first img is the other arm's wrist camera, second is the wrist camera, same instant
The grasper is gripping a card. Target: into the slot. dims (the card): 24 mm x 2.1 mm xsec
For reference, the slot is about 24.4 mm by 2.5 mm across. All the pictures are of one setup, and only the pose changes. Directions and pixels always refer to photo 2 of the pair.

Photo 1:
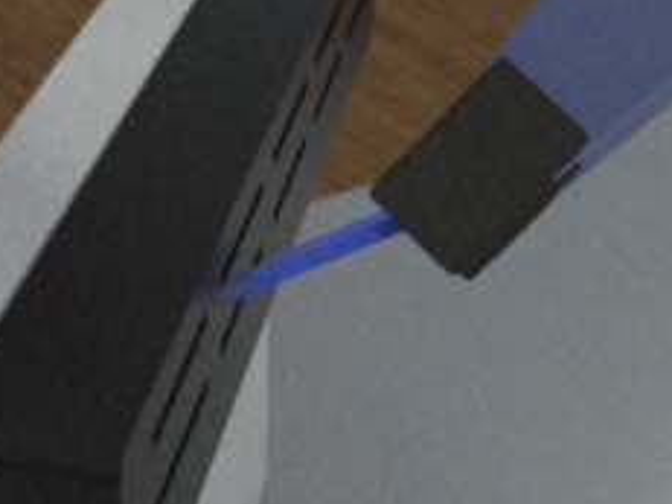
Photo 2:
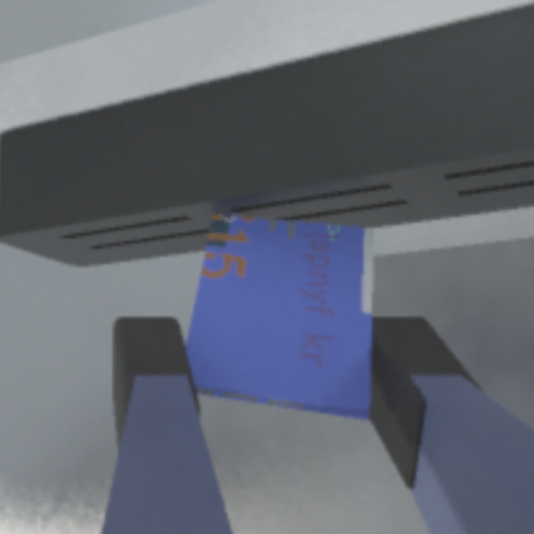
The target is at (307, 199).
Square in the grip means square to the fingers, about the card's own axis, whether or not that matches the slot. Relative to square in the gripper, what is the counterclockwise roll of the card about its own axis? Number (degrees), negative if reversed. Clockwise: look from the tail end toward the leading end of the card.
8
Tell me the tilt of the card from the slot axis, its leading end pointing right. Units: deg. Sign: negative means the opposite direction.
8
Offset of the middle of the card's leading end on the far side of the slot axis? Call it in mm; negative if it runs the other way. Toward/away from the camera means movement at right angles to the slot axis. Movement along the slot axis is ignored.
5
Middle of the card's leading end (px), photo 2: (291, 224)

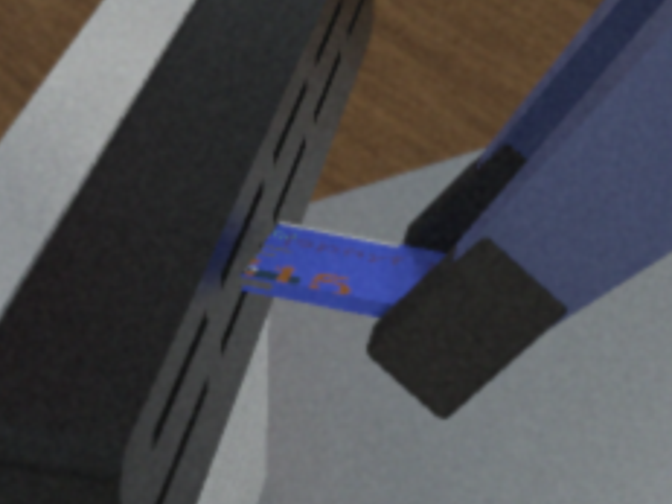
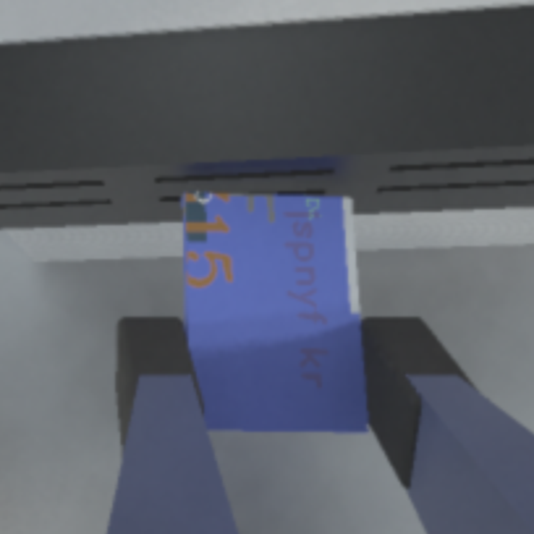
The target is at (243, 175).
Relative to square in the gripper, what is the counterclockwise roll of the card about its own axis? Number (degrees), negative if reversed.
-5
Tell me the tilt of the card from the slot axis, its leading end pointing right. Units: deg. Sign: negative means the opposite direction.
2
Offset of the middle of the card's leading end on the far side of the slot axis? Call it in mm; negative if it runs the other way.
5
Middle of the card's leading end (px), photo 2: (266, 195)

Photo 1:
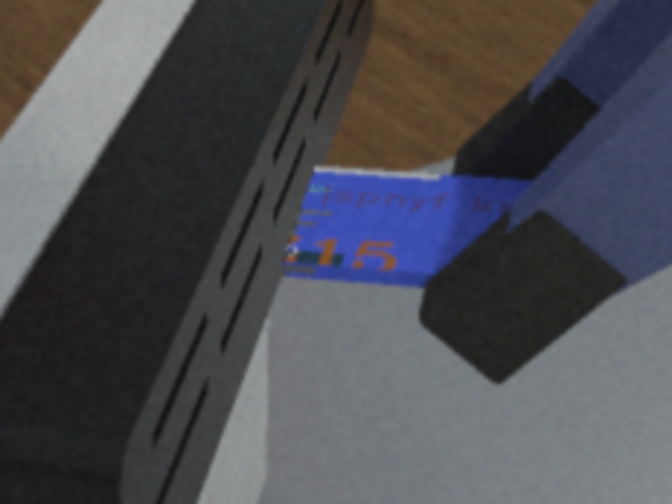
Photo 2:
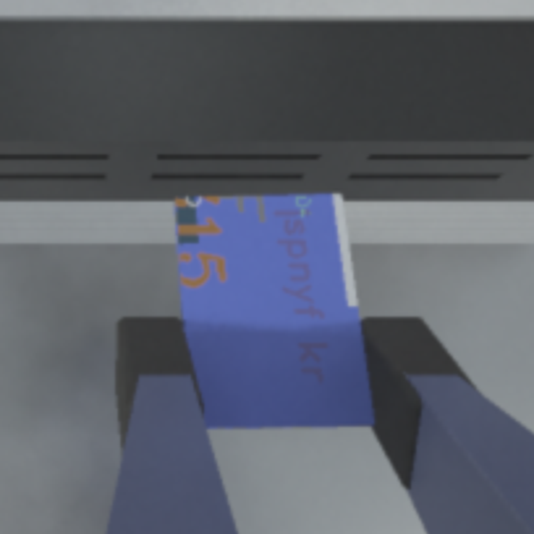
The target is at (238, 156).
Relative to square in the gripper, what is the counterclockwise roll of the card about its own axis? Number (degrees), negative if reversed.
0
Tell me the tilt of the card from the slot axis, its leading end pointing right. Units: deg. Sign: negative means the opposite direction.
-1
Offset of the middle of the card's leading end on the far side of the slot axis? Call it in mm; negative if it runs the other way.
-1
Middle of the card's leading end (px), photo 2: (257, 197)

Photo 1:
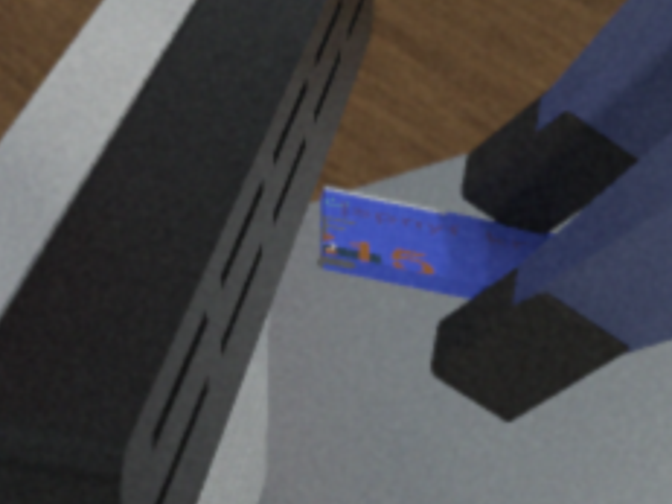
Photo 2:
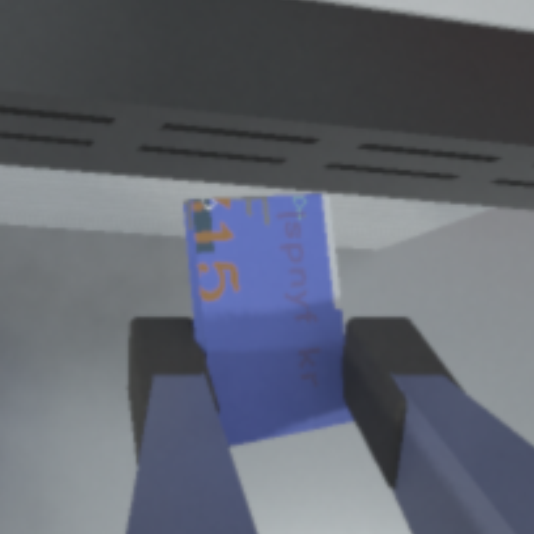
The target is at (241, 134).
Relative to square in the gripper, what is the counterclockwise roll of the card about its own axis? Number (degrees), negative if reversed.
-27
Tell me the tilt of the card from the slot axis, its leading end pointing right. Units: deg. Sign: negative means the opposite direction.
-2
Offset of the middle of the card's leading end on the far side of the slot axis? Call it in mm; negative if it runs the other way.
-1
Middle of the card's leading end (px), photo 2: (258, 196)
